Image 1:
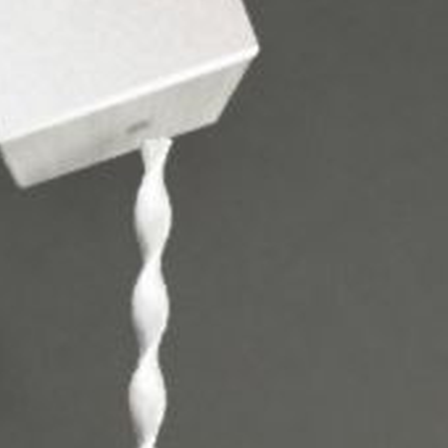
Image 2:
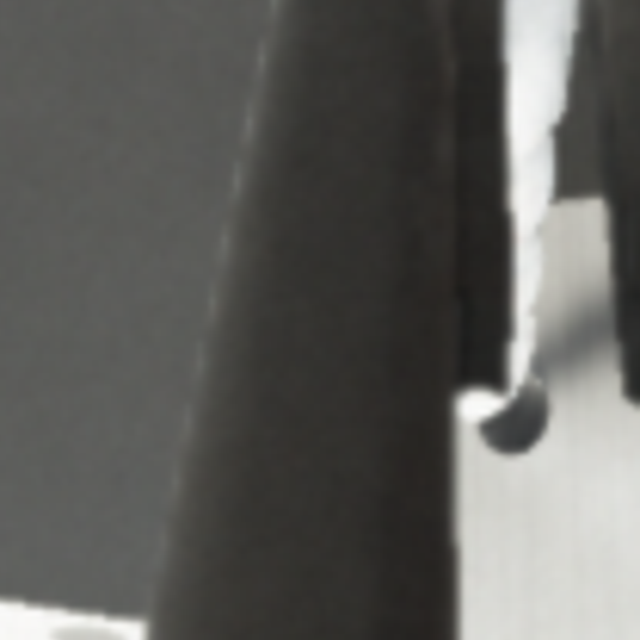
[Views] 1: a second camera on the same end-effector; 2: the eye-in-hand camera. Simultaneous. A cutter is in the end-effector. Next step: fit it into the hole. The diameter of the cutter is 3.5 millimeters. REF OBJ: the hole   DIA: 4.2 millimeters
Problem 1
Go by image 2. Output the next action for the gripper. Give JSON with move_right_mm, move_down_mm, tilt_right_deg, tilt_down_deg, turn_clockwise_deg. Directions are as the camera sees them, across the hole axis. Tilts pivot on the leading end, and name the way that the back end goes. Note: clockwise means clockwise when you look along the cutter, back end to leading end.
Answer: {"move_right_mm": 0.6, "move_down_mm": 0.2, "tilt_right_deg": -21, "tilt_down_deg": 1, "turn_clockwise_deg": 0}
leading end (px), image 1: (154, 140)
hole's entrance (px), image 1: (142, 125)
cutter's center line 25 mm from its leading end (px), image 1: (146, 398)
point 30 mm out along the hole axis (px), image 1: (247, 420)
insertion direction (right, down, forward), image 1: [-0.32, -0.94, 0.09]
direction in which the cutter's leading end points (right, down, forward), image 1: [0.04, -1.00, 0.04]
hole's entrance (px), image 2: (513, 412)
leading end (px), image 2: (491, 396)
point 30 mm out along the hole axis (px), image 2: (311, 162)
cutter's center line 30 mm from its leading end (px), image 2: (523, 107)
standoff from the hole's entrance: 1.8 mm
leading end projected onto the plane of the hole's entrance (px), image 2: (501, 409)
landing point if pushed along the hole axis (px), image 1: (148, 124)
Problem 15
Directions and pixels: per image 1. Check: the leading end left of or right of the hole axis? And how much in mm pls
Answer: right, 0.6 mm
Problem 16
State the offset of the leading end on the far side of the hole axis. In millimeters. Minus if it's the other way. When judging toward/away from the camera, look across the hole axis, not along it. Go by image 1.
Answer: 0.3
